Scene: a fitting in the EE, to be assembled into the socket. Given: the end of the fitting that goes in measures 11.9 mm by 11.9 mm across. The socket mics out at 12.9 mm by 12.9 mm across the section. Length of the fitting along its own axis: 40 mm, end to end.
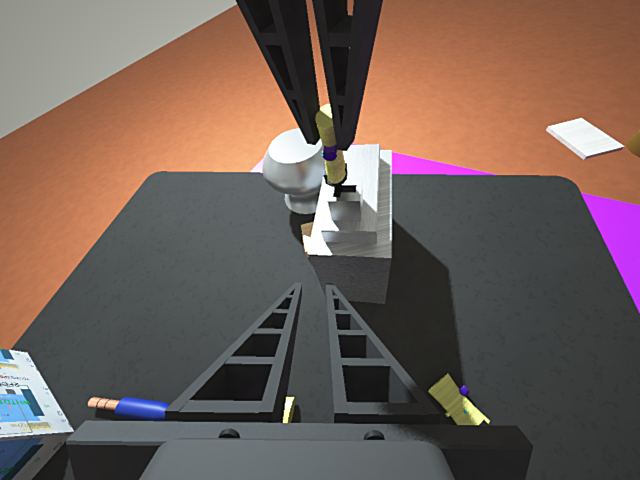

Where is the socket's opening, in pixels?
(345, 188)

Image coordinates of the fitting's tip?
(337, 183)

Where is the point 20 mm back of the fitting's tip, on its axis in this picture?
(333, 153)

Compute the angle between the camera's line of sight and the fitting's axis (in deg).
46.5 degrees

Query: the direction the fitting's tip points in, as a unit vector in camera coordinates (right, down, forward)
[0.16, 0.56, 0.82]

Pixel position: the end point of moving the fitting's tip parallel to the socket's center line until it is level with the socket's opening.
(338, 186)

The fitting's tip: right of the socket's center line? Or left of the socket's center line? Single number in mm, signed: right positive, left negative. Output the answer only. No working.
-4

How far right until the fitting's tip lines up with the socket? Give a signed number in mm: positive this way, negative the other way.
4

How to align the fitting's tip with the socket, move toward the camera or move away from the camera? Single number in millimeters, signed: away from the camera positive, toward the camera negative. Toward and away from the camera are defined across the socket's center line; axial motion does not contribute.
-2

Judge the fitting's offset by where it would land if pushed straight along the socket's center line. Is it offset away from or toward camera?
Away
